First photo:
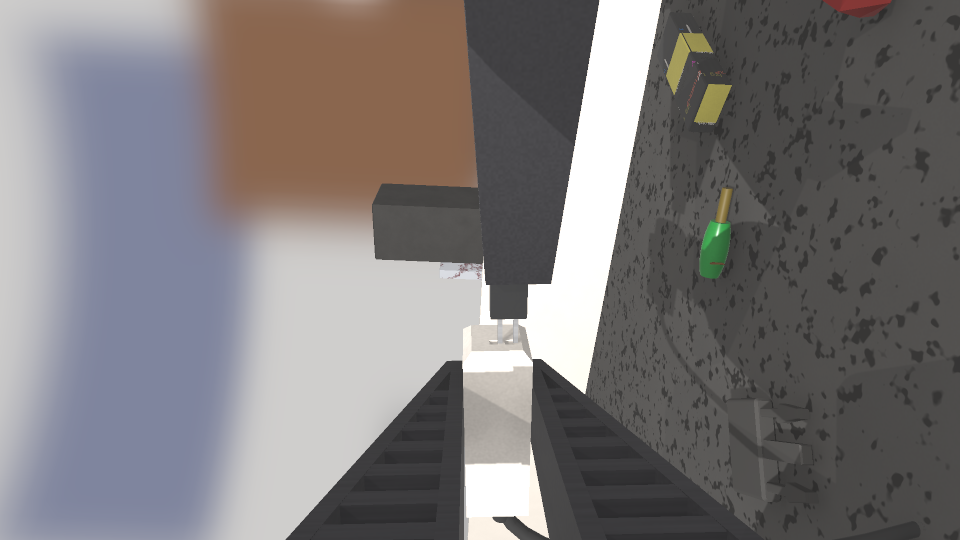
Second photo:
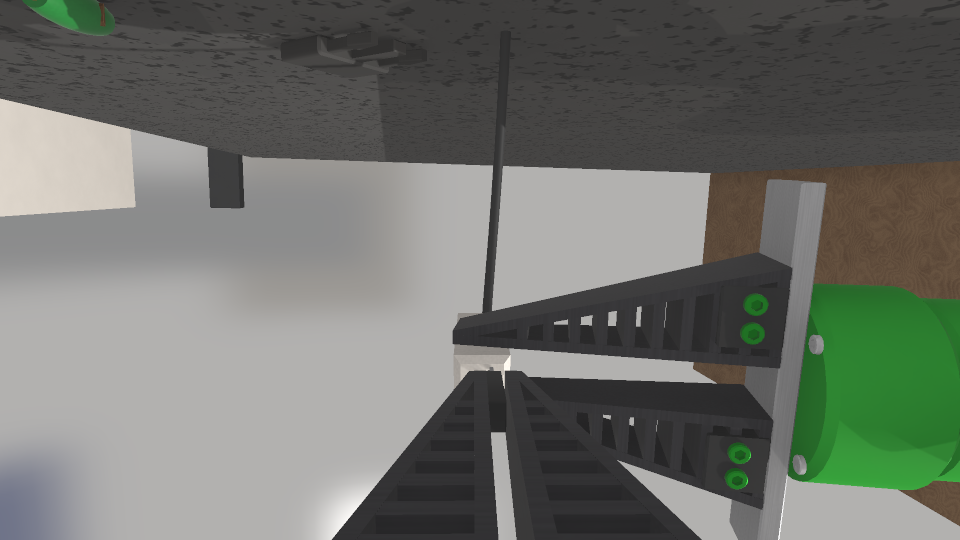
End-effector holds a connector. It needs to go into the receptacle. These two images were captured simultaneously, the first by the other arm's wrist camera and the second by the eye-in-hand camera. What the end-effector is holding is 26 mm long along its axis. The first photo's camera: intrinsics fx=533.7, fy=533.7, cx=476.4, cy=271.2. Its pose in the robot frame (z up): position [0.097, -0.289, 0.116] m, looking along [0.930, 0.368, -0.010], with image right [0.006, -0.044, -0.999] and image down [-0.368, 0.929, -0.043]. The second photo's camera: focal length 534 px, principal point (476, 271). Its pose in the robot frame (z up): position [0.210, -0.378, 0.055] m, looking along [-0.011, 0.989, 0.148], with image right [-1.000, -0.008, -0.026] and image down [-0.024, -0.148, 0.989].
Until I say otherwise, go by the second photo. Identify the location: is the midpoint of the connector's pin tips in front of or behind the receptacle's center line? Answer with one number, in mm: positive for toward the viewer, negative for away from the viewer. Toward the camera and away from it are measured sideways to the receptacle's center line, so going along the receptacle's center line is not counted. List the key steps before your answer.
The second photo: leading end at (491, 374), receptacle at (490, 378)
The first photo: leading end at (507, 342), receptacle at (501, 342)
Let g be the gap along the axis, d the offset away from the second photo's camera, and s the offset to the right in the second photo
s ≈ 0.4 mm
In the second photo it looks -1.1 mm out along the axis: 0.39 g + 0.92 d = -1.1
In the first photo it looks 0.0 mm out along the axis: 0.87 g - 0.07 d - 0.48 s = 0.0
Solving: g = 0.1 mm, d = -1.2 mm
So: 1.2
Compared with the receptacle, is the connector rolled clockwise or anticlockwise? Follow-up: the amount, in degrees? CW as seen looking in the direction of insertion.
0°
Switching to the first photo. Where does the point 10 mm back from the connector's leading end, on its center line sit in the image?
(508, 302)
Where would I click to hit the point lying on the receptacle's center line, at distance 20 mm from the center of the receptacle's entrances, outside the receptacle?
(502, 259)
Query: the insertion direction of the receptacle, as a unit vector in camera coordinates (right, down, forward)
[0.01, 0.93, 0.37]
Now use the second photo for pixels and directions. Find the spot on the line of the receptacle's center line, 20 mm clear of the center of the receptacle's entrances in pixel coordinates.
(492, 410)
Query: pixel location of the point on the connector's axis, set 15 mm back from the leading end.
(494, 397)
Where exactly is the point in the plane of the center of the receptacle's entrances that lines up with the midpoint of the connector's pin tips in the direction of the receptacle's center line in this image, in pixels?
(491, 374)
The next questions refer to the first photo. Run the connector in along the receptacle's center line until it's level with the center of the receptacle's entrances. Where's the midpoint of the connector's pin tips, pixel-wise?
(507, 342)
